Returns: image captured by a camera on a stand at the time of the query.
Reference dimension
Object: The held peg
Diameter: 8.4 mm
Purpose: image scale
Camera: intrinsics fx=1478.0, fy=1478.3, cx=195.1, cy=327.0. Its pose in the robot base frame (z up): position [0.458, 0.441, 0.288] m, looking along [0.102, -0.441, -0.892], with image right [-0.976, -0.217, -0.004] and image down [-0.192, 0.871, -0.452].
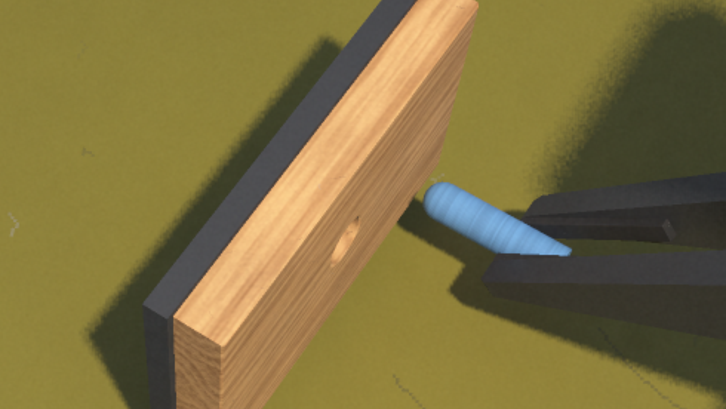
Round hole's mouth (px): x=345, y=241
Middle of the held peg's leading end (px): x=426, y=192
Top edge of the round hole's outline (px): x=359, y=217
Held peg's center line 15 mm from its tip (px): x=488, y=226
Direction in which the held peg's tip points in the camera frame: [-0.83, -0.50, 0.26]
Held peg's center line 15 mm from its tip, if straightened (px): x=488, y=226
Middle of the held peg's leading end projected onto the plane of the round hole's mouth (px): x=410, y=184
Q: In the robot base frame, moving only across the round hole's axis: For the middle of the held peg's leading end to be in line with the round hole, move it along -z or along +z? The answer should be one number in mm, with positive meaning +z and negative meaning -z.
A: 17.3
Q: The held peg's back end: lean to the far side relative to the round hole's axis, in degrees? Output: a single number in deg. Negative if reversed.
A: 0
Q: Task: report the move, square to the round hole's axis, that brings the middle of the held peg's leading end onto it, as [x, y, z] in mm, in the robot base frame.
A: [10.8, 27.1, 17.3]
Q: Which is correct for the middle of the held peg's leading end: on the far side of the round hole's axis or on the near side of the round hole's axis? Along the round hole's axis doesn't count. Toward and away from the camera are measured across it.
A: Far side
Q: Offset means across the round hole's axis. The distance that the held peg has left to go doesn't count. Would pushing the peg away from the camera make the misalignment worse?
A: Yes
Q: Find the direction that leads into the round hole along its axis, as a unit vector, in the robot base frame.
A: [0.93, -0.37, 0.00]
